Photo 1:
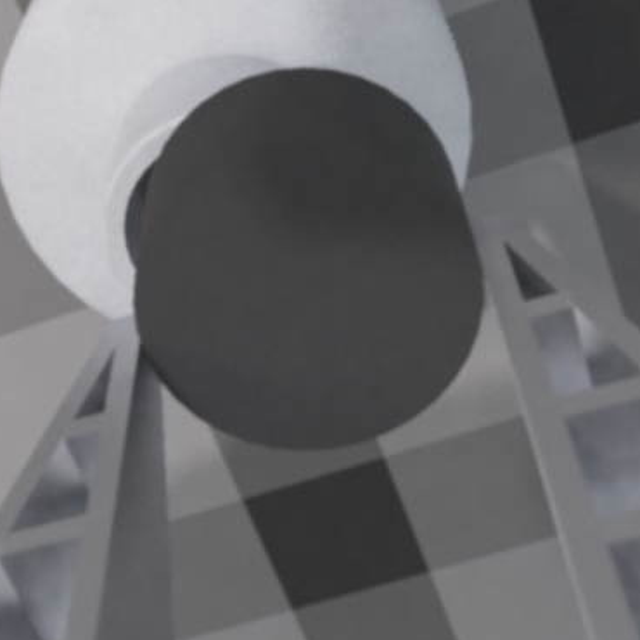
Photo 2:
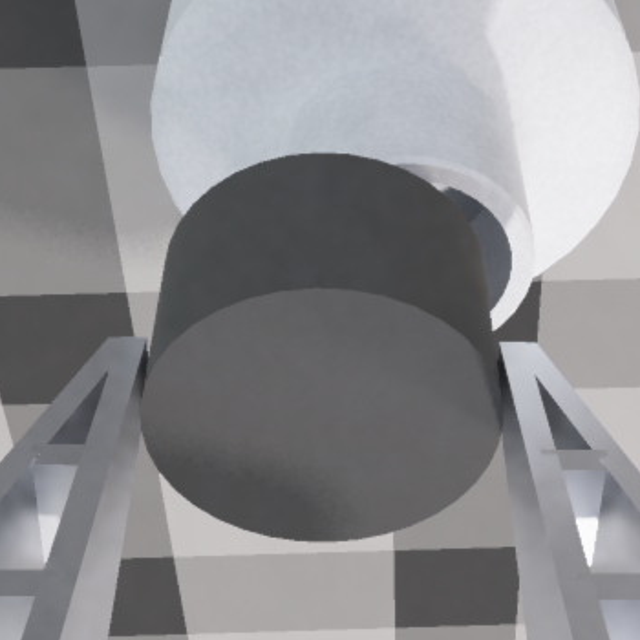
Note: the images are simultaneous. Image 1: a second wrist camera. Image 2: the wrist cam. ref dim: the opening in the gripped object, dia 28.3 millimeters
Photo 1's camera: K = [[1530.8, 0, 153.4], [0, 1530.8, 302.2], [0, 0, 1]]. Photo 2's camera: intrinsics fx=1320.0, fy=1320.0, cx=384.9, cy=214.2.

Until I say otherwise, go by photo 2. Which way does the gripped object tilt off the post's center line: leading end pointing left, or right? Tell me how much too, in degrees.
0°
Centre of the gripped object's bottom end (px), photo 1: (300, 215)
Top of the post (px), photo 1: (228, 230)
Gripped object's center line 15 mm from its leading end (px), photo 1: (305, 281)
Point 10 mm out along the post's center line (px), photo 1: (227, 273)
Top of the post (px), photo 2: (403, 267)
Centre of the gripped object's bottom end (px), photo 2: (325, 282)
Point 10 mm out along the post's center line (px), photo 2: (407, 335)
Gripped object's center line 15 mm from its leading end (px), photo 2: (323, 389)
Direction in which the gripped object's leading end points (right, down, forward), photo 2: [-0.02, -0.61, 0.79]
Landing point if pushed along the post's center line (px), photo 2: (325, 269)
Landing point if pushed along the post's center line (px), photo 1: (300, 206)
